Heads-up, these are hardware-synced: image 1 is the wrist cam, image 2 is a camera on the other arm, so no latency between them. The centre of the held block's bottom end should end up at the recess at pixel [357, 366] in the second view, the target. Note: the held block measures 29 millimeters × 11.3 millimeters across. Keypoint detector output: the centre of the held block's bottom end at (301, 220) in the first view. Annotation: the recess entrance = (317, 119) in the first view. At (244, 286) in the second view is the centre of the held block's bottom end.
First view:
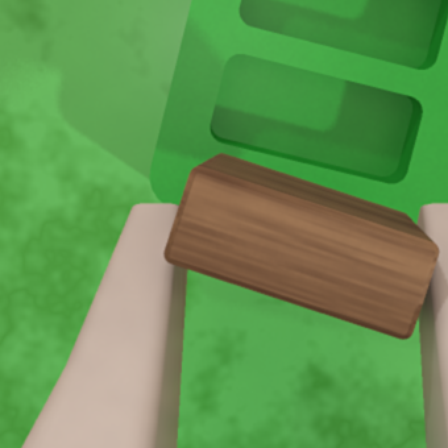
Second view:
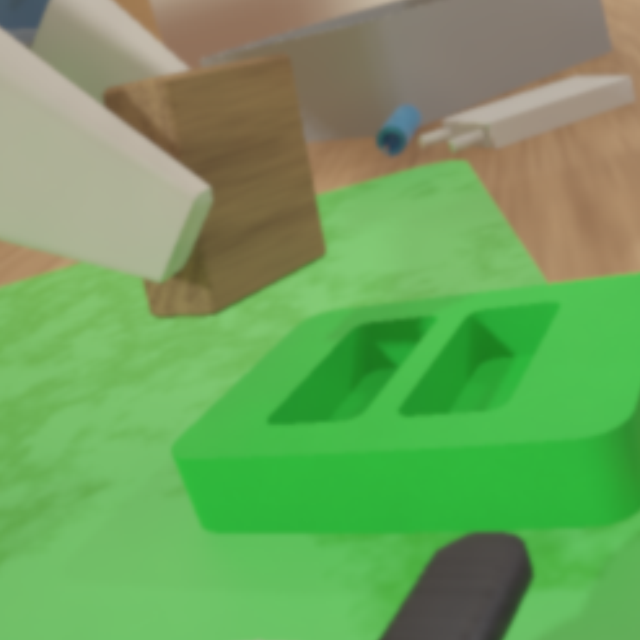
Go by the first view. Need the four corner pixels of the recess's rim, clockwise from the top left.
(228, 50), (426, 100), (403, 187), (206, 139)
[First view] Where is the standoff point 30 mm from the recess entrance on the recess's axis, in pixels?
(341, 140)
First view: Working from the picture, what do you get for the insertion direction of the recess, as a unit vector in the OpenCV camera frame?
[-0.08, -0.08, 0.99]
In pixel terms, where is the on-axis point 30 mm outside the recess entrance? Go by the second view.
(294, 154)
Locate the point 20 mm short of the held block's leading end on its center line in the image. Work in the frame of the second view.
(214, 144)
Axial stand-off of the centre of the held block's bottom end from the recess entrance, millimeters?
13.4 mm
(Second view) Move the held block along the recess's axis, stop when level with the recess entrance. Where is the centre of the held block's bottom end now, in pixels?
(273, 373)
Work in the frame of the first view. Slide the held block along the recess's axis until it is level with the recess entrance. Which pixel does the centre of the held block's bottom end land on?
(294, 203)
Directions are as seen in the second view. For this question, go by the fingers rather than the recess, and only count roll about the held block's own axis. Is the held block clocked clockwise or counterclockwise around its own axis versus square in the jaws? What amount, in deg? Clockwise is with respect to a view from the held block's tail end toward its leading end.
18 degrees clockwise
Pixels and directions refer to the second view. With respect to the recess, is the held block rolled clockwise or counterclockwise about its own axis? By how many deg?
4 degrees clockwise
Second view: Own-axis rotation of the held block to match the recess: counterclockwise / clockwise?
Counterclockwise
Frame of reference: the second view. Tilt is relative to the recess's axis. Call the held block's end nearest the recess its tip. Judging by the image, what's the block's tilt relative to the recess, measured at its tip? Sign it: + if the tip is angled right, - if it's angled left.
-5°
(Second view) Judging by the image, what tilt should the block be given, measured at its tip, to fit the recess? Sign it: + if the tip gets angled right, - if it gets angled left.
5°
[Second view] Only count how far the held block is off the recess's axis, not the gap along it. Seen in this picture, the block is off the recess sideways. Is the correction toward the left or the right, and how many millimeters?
Toward the right, 11.4 mm
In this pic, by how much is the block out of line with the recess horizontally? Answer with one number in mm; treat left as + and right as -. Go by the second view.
+11.4 mm
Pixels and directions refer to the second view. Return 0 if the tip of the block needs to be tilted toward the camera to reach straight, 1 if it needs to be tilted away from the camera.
1
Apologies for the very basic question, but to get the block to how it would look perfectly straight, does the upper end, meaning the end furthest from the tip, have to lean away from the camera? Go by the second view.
No
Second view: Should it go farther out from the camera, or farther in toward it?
Farther in toward the camera, 7.5 mm.
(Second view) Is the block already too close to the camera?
No
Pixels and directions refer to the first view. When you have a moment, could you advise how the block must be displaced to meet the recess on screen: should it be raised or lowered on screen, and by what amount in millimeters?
Raised, 13.2 mm
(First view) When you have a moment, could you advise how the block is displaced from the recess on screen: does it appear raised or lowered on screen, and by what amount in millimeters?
Lowered, 13.2 mm
